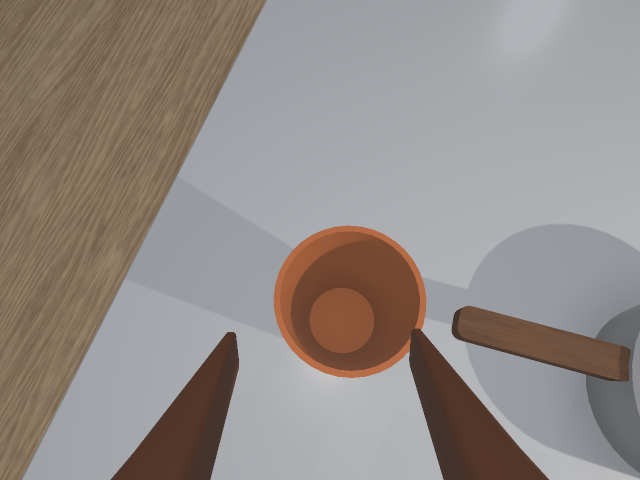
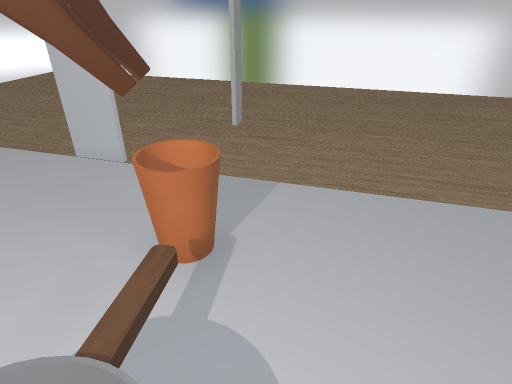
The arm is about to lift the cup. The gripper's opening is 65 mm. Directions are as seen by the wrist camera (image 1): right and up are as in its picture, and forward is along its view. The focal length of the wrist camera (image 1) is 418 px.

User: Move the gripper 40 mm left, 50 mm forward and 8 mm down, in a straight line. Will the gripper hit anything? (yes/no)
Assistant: no
